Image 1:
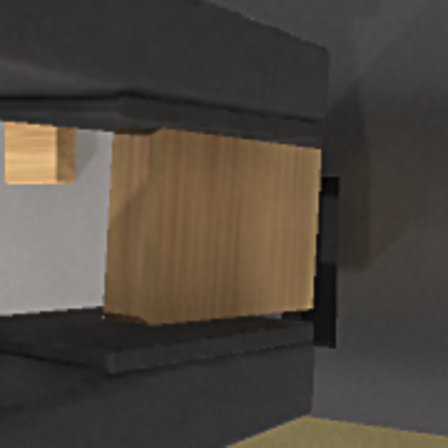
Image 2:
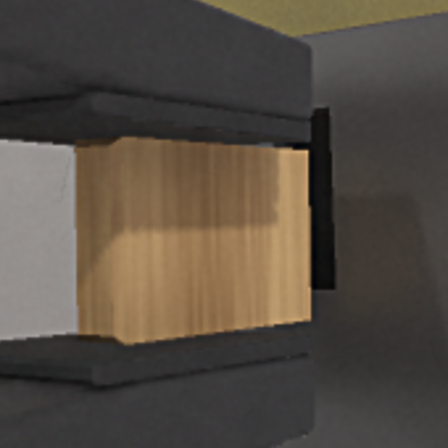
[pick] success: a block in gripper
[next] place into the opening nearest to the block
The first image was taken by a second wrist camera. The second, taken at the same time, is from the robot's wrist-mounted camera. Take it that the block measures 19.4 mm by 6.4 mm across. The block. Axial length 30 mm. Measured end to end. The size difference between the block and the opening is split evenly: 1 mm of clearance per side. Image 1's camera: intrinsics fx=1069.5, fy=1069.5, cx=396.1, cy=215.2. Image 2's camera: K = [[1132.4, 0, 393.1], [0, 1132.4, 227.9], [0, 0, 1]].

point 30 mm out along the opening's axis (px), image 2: [122, 192]
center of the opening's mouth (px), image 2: [303, 200]
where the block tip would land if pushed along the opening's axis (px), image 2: [304, 235]
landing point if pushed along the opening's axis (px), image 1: [310, 227]
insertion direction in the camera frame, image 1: [0.51, 0.01, 0.86]
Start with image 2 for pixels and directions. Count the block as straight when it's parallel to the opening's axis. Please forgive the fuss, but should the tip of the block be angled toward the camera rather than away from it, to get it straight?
No
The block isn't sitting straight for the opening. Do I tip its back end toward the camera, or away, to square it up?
Toward
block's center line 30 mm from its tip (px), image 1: [128, 224]
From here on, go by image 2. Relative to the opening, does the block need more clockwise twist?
No.
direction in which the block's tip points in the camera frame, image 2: [0.54, -0.01, 0.84]
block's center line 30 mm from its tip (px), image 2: [96, 240]
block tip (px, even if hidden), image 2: [291, 235]
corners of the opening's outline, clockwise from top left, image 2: [271, 114], [329, 106], [336, 289], [277, 291]
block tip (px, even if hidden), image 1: [298, 227]
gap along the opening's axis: 2.6 mm
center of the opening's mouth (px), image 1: [309, 260]
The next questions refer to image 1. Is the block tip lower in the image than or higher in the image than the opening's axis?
higher
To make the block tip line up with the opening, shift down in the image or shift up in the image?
down
